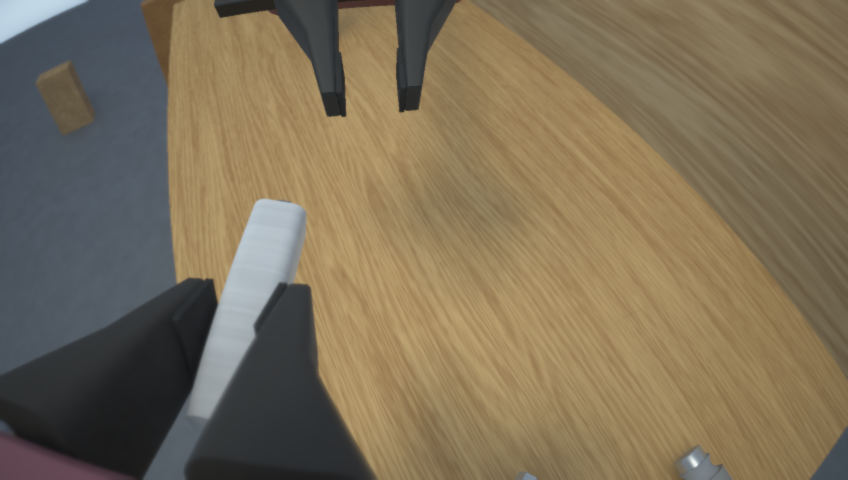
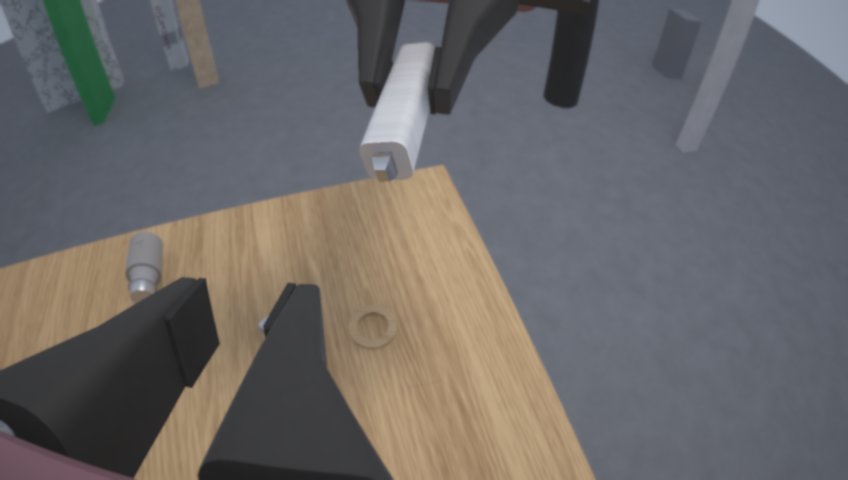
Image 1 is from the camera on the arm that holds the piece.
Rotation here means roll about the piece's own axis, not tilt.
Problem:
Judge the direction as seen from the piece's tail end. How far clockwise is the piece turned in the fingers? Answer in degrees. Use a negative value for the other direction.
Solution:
12
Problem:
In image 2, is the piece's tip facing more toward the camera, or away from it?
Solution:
Toward
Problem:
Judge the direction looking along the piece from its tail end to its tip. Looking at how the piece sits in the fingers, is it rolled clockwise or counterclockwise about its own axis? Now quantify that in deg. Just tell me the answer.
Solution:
12° clockwise
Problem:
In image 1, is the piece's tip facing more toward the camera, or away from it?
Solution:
Away
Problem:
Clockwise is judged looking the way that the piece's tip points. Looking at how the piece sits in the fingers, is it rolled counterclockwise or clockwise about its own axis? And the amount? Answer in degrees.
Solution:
12° clockwise
